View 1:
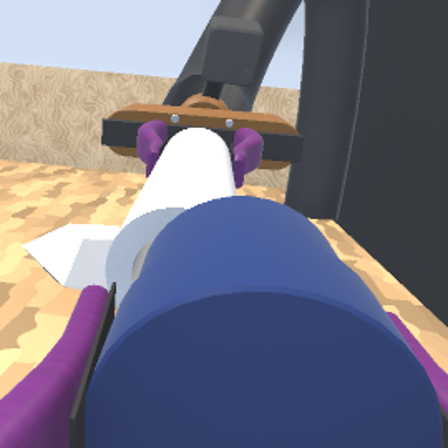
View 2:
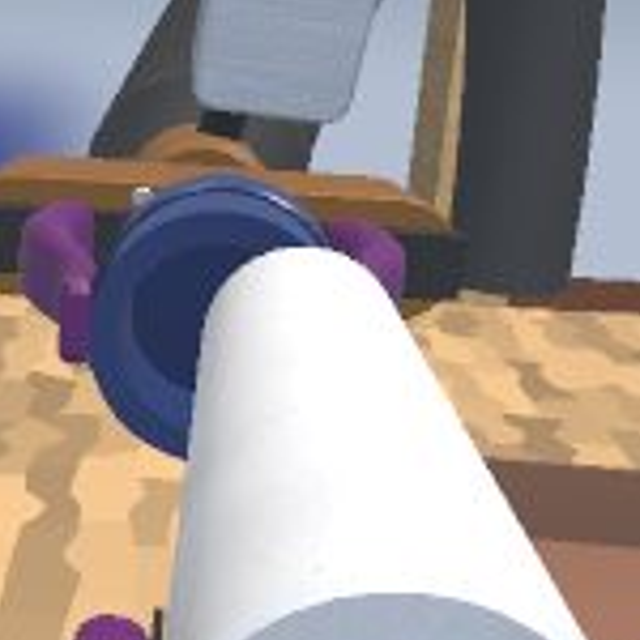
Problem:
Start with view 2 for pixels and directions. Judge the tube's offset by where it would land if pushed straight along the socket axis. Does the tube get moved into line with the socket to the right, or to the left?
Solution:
left
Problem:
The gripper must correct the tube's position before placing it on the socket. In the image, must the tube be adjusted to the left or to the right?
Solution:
To the left
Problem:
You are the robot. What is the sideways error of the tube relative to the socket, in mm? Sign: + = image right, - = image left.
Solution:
+13.9 mm
